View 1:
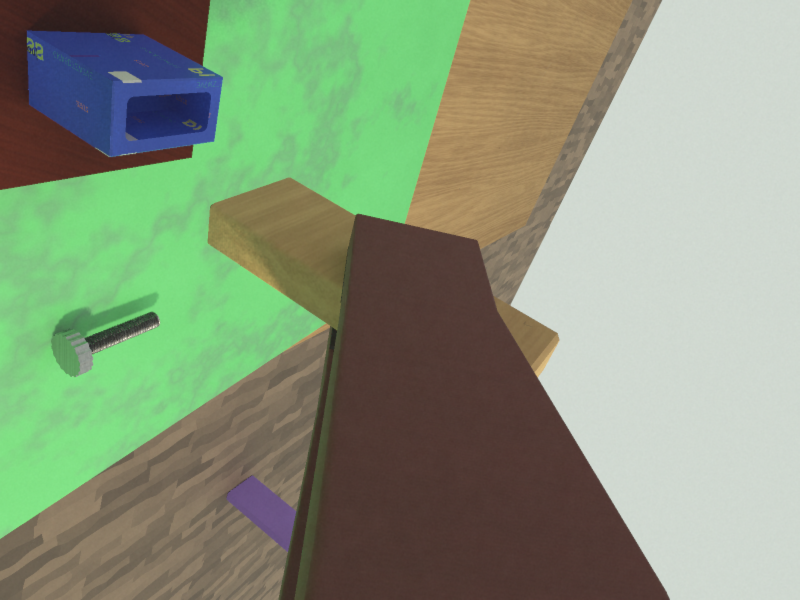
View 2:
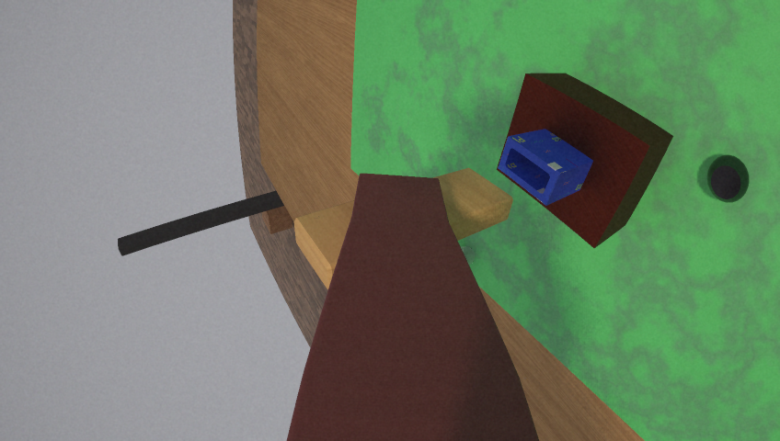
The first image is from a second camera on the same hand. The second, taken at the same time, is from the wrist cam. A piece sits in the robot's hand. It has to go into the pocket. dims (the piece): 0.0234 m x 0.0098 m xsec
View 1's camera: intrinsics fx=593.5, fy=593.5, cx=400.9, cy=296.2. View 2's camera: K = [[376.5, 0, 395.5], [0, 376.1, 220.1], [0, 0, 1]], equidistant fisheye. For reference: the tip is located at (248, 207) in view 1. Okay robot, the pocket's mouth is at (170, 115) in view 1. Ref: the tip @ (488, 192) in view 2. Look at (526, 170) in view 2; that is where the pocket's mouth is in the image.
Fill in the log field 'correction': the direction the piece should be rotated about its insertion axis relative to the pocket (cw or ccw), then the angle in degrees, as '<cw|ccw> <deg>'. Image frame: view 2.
cw 5
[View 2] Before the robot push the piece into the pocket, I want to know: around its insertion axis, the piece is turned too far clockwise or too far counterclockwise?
Too far counterclockwise
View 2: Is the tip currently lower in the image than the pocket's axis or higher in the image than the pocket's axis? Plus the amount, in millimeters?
Lower, 3.5 mm
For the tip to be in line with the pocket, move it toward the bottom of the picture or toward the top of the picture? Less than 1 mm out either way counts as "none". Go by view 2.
Up
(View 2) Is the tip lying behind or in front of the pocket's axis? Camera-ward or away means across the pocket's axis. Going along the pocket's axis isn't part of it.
In front
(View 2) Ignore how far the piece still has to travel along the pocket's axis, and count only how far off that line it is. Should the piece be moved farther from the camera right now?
Yes
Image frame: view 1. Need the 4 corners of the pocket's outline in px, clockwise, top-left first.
(127, 96), (211, 91), (206, 131), (124, 141)
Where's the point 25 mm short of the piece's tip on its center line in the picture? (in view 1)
(339, 264)
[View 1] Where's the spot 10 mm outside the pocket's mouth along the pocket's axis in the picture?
(199, 132)
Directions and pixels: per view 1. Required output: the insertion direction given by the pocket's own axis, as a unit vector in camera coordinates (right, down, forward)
[-0.80, -0.50, 0.33]
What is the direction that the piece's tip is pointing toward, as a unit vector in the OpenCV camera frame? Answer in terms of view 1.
[-0.80, -0.50, 0.33]
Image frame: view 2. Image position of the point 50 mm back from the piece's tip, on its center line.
(368, 234)
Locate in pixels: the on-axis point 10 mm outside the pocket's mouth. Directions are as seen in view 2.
(512, 174)
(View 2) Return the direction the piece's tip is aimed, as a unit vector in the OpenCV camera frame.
[0.83, -0.28, 0.49]
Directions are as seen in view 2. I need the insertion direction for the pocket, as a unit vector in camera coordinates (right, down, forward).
[0.83, -0.28, 0.49]
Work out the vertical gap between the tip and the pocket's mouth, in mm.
36.2 mm
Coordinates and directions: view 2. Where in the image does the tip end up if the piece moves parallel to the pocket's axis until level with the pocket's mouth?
(545, 172)
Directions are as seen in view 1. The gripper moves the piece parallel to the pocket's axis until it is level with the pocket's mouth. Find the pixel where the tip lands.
(136, 137)
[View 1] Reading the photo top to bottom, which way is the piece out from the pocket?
Toward the bottom
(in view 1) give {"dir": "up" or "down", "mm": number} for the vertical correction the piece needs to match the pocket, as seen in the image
{"dir": "up", "mm": 8.6}
